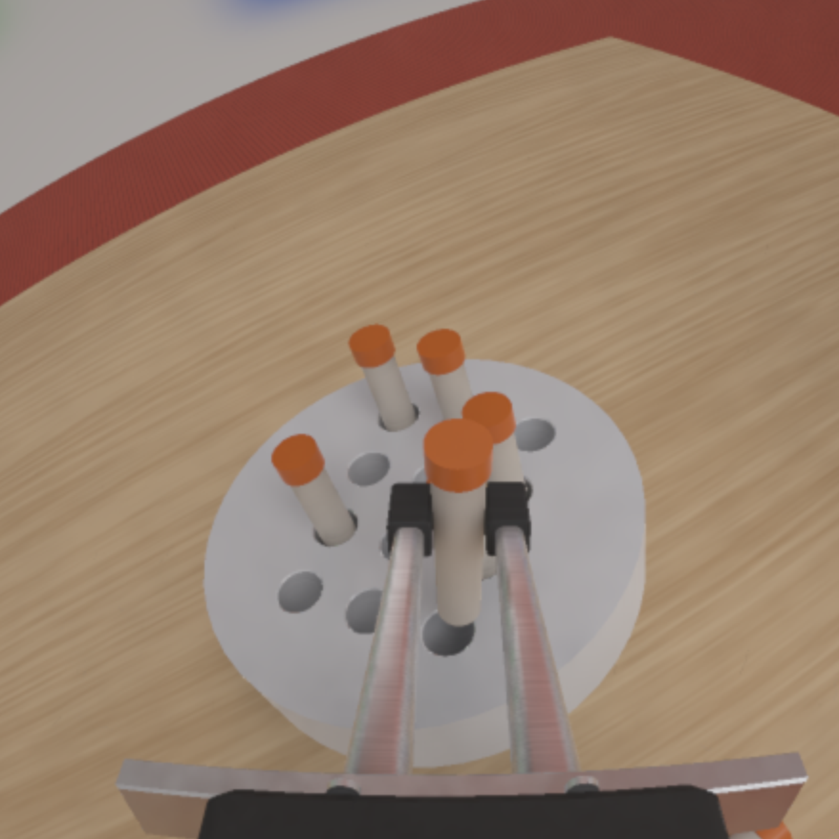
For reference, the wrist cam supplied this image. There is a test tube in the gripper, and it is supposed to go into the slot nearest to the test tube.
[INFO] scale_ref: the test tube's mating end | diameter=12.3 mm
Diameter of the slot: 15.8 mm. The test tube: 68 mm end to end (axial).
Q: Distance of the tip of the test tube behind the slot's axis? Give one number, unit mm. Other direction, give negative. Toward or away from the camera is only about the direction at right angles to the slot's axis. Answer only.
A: 1.3
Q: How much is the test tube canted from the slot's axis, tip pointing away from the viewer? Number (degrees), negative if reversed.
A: 5
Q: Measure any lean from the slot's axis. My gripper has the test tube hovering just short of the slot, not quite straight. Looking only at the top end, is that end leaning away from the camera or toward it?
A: Toward the camera.
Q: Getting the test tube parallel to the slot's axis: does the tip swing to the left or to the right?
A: right
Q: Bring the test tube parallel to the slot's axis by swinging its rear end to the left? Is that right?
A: yes
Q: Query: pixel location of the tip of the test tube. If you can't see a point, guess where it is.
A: (459, 608)
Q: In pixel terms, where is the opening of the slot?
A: (447, 631)
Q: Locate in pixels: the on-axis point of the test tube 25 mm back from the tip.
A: (458, 559)
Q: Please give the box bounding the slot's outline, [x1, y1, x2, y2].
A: [421, 608, 474, 655]
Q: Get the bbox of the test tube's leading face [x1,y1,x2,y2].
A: [439, 592, 478, 625]
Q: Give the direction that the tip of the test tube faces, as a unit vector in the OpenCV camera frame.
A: [0.03, 0.63, 0.78]
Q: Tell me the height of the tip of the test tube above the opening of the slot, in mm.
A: 6.7
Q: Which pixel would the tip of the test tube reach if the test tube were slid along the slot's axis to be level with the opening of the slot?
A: (463, 619)
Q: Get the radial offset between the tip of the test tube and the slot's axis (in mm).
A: 5.7
